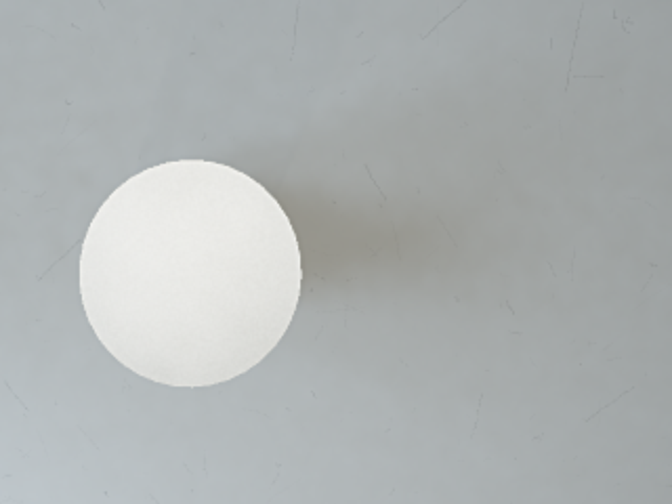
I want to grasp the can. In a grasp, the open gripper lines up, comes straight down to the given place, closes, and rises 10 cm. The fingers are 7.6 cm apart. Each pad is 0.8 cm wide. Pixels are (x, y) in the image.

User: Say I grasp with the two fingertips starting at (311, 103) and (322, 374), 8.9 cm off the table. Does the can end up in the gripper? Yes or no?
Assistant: No
